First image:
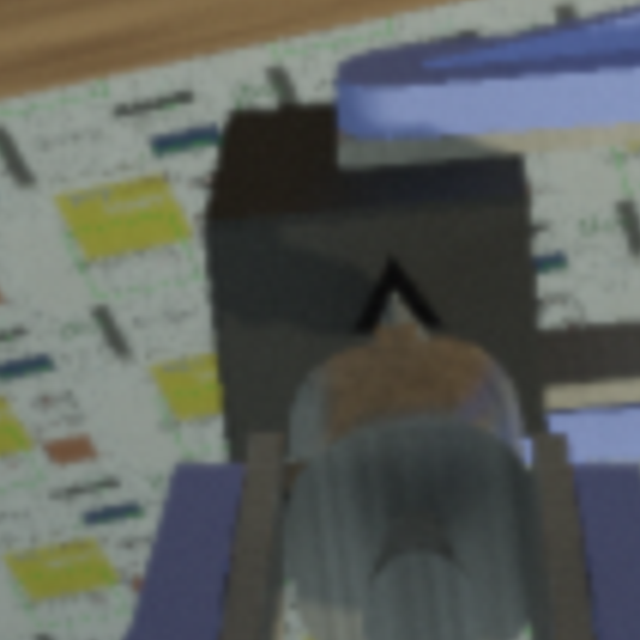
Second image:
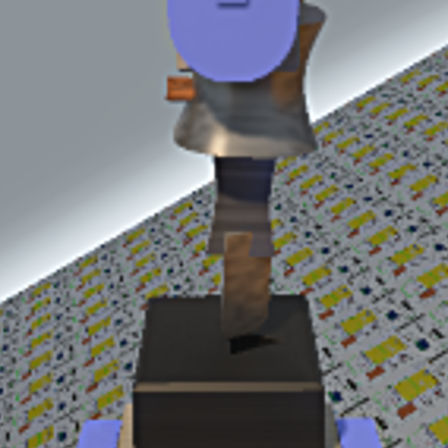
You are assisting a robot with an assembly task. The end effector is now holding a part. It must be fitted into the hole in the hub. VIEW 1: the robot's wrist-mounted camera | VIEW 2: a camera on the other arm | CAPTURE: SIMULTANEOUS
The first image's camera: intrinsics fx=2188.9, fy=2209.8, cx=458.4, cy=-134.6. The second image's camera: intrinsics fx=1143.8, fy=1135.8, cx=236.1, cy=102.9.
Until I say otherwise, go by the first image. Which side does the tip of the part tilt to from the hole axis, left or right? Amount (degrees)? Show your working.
Tip at x=398, y=327
30 mm back along its center line: x=410, y=483
If it were straight, that would be at x=397, y=504
The difference has a component of 13.0 px right
At about 14.37 px/mm, that's 13.0 / 14.37 = 0.9 mm
Its rear end leans asin(0.9 / 30) = 2° that way, so its tip points left
Answer: 2° left
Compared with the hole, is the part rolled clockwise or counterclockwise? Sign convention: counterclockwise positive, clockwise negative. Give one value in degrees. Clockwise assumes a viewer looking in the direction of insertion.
2
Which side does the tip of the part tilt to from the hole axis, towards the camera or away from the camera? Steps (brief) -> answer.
Tip at x=398, y=327
30 mm back along its center line: x=410, y=483
If it were straight, that would be at x=397, y=504
The difference has a component of 20.9 px towards the camera
At about 13.37 px/mm, that's 20.9 / 13.37 = 1.6 mm
Its rear end leans asin(1.6 / 30) = 3° that way, so its tip points away from the camera
Answer: Away
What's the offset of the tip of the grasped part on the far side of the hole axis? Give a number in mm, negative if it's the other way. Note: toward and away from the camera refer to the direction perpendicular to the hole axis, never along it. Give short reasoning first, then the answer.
The first image: tip at x=398, y=327, hole at x=395, y=305
The second image: tip at x=235, y=331, hole at x=247, y=340
Let g be the gap along the axis, d the offset away from the first image's camera, and s the offset to the right in the first image
s ≈ 0.2 mm
In the first image it looks 1.8 mm out along the axis: 0.39 g + 0.92 d = 1.8
In the second image it looks 1.1 mm out along the axis: 0.91 g + 0.03 d - 0.41 s = 1.1
Solving: g = 1.3 mm, d = 1.4 mm
Answer: 1.4
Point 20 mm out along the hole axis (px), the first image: x=395, y=413
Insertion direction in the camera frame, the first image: [-0.03, -0.20, 0.98]
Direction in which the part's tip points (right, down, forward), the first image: [-0.06, -0.15, 0.99]
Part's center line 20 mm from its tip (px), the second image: x=243, y=176
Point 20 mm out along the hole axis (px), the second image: x=247, y=184
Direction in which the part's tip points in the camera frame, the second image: [-0.04, 0.97, 0.25]
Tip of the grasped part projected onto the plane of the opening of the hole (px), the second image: x=235, y=341
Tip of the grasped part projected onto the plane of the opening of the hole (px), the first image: x=398, y=321
